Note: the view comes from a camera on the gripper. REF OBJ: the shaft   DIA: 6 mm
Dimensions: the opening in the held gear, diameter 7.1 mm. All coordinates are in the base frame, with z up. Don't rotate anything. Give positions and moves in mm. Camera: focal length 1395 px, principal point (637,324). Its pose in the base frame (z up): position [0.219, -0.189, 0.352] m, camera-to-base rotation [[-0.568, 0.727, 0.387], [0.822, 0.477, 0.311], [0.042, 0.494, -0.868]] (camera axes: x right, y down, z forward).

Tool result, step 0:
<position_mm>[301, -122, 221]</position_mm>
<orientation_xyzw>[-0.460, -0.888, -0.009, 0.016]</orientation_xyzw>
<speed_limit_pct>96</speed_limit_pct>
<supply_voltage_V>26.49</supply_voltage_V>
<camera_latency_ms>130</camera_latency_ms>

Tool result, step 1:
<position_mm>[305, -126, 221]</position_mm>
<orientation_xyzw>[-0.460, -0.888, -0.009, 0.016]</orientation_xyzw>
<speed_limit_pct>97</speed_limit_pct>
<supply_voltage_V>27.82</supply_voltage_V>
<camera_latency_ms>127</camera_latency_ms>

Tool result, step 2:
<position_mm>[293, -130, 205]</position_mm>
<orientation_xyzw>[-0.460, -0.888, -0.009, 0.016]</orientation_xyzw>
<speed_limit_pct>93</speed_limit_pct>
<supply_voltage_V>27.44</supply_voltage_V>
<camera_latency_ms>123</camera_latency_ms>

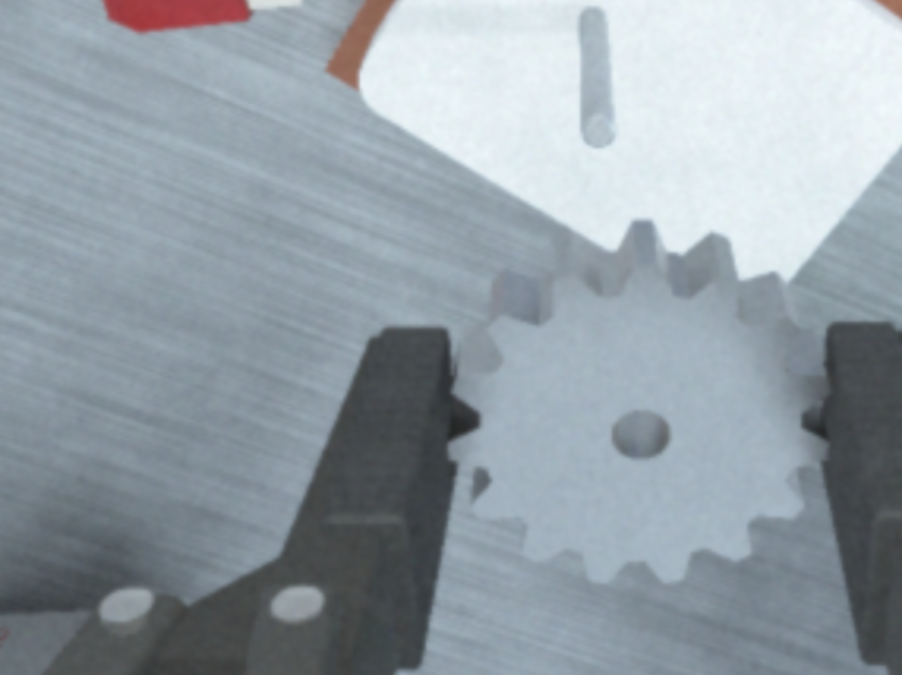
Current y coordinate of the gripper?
-130 mm
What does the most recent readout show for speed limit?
93%
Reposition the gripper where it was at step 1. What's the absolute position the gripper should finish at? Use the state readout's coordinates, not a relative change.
[305, -126, 221]
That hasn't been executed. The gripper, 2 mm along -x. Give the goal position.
[291, -130, 205]
